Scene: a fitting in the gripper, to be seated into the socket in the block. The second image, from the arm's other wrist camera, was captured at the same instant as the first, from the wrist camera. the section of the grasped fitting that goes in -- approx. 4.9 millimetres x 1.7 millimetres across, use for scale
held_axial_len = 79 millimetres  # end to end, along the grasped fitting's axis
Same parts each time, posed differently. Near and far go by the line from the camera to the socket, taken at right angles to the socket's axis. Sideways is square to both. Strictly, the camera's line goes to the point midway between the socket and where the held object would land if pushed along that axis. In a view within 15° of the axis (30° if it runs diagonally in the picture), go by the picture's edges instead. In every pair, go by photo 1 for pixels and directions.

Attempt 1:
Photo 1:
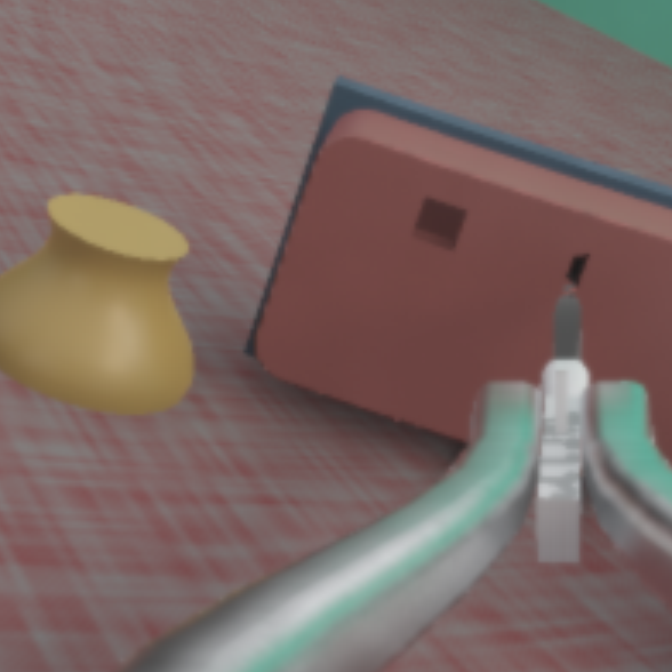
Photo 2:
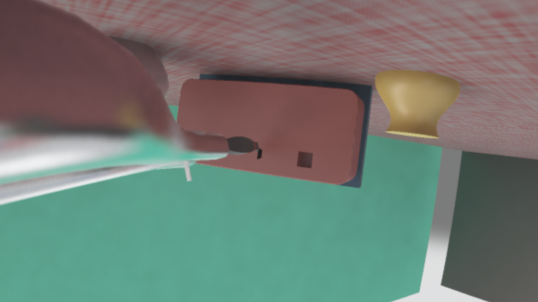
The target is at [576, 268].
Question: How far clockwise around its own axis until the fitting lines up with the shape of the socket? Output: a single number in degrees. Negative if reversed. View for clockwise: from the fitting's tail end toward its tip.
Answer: 20

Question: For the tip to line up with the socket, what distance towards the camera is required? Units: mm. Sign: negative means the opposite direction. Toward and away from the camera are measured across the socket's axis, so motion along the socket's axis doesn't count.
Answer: 2.9

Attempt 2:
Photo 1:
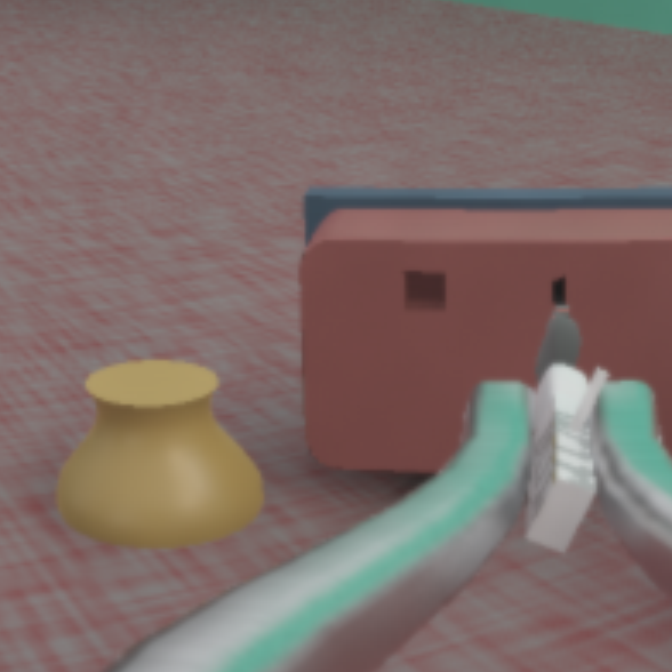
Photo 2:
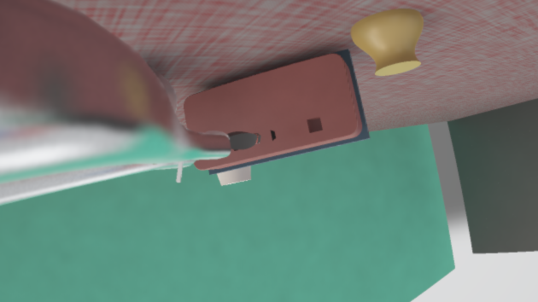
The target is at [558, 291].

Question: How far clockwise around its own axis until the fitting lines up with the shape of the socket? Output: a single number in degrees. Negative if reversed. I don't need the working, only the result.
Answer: -24

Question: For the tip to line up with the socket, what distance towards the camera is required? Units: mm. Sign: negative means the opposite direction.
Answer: -2.7

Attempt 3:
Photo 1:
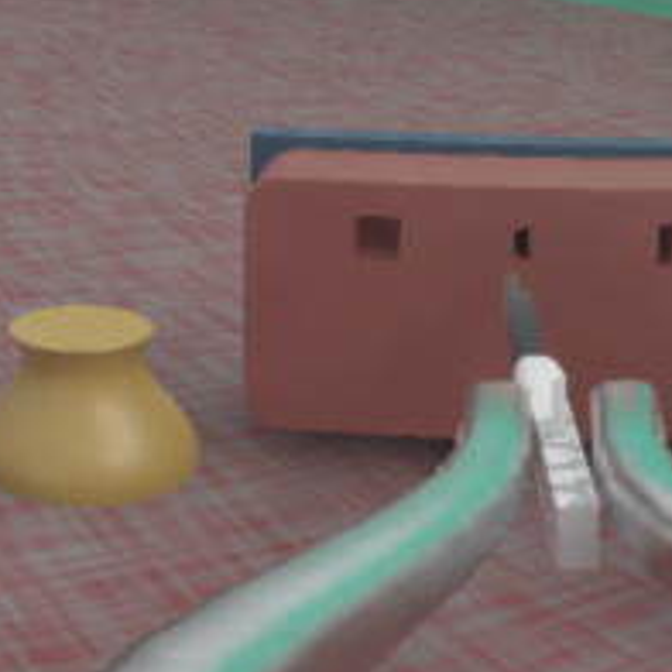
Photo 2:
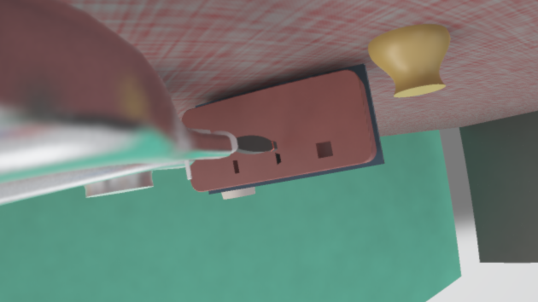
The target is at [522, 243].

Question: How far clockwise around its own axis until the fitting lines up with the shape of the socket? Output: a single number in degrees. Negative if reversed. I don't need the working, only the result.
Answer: 2

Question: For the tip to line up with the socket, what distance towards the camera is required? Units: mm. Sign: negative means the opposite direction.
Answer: 5.4

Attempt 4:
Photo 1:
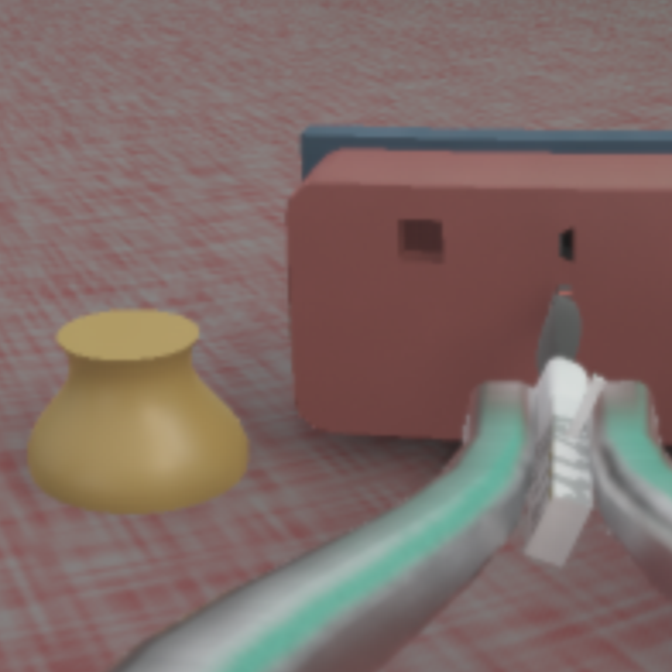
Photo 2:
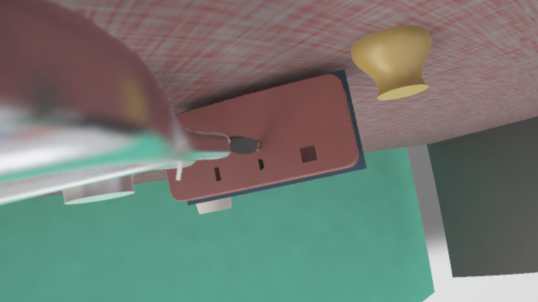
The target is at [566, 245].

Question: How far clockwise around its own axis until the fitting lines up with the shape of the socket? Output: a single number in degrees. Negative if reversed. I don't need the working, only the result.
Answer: -23

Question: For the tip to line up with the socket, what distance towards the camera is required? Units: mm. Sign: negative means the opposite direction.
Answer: 8.1

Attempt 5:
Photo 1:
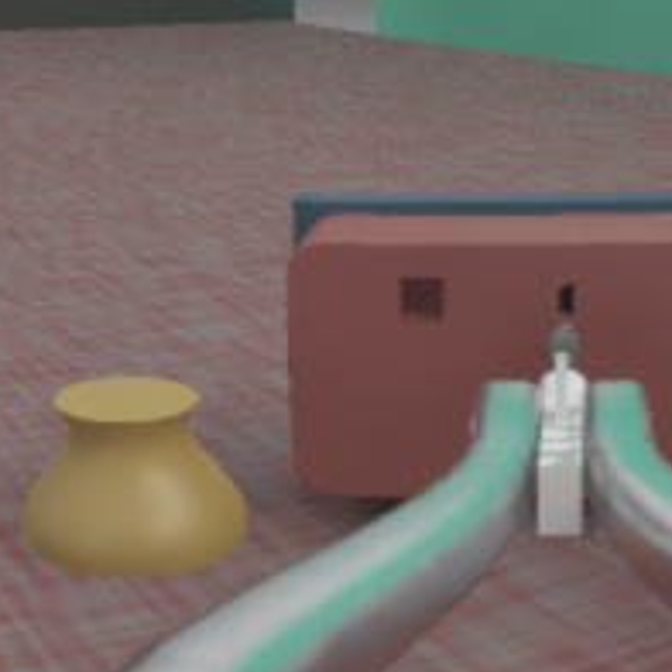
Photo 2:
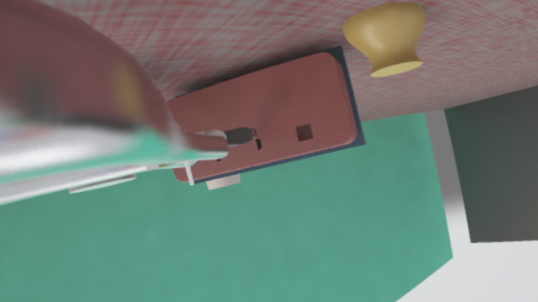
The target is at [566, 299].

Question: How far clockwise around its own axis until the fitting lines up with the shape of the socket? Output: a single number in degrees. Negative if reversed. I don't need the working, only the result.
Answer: 0

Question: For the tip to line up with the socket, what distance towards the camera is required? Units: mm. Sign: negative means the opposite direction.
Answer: 5.0

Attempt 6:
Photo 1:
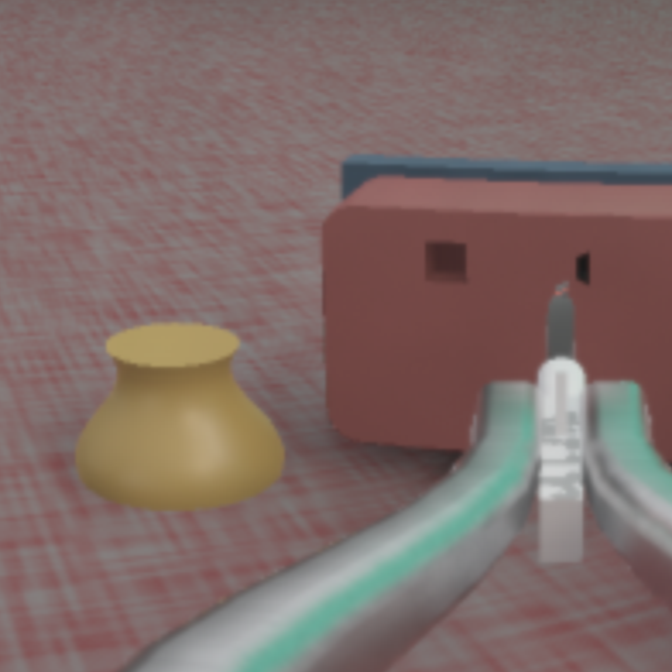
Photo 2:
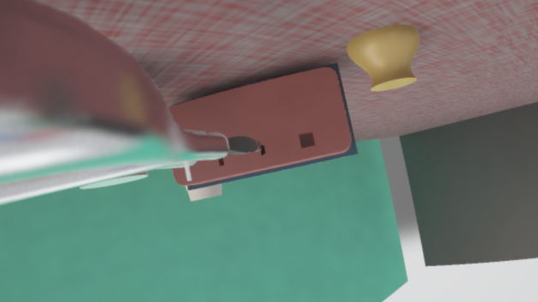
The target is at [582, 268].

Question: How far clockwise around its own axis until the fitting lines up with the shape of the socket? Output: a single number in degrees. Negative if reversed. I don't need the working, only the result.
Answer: 0

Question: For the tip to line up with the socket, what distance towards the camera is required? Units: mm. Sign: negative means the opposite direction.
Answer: 1.4
